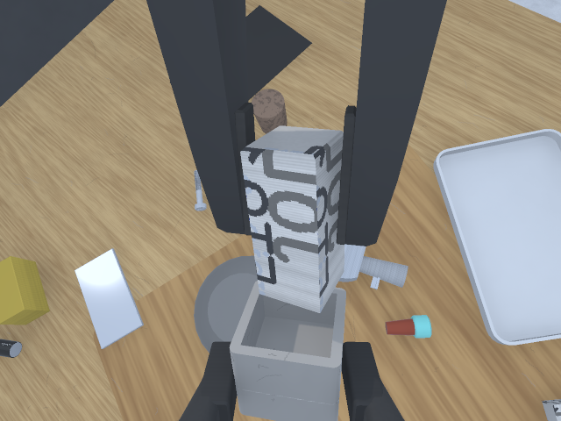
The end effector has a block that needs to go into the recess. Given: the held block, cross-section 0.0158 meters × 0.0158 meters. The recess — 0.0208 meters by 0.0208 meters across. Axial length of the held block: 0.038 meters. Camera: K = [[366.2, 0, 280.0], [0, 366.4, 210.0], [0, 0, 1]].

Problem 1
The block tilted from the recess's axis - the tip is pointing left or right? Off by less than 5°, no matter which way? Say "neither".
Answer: neither
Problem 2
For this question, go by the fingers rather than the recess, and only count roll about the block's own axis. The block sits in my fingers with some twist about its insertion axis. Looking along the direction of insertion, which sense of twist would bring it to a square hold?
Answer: Counterclockwise
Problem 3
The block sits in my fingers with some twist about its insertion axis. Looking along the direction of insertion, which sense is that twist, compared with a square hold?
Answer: Clockwise
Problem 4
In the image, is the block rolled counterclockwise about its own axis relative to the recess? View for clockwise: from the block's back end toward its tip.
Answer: no
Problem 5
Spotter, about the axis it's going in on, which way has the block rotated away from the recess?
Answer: Clockwise
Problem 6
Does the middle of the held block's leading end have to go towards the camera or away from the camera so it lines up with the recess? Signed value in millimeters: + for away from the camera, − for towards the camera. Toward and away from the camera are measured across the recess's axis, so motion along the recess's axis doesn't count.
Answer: -4
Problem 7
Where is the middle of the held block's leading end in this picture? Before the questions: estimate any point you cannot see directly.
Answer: (303, 284)
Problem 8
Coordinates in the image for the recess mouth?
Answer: (292, 317)
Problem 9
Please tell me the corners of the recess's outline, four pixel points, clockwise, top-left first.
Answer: (262, 285), (337, 293), (330, 357), (240, 345)
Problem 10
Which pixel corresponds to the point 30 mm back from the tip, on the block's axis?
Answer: (296, 174)
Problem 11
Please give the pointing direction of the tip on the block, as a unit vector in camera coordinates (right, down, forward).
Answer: [0.07, 0.87, 0.49]
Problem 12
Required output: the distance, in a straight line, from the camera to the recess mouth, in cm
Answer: 9.6 cm
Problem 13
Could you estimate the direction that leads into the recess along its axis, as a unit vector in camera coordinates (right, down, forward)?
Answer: [0.04, 0.87, 0.49]
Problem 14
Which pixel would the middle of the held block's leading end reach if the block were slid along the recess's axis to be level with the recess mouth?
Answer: (303, 306)
